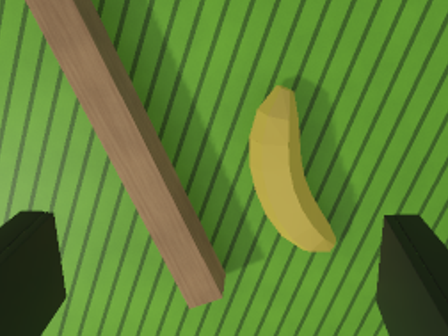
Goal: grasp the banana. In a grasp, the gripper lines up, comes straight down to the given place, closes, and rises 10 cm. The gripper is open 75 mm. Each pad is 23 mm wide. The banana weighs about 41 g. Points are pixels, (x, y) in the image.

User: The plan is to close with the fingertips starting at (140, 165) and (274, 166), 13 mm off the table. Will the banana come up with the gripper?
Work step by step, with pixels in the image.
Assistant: Way in: a finger hits the banana at (275, 192).
Answer: No
